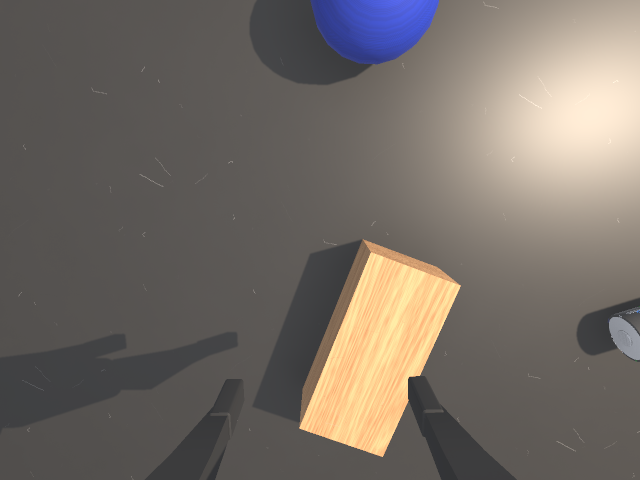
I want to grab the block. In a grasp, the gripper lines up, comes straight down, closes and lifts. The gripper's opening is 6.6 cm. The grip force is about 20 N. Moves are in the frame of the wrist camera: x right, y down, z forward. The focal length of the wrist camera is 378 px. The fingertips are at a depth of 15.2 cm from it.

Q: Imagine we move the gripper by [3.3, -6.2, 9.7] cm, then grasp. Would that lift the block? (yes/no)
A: no

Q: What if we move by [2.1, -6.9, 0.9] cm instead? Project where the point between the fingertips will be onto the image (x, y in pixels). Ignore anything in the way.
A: [375, 219]

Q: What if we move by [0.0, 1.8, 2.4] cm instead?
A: [325, 407]

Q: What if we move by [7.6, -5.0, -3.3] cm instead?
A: [568, 273]

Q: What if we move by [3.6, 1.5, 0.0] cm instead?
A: [416, 425]

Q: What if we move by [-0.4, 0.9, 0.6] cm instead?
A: [314, 403]

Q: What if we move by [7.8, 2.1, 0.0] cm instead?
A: [518, 440]

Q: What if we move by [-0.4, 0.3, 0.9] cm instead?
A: [316, 388]

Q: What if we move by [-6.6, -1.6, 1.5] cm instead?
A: [176, 338]
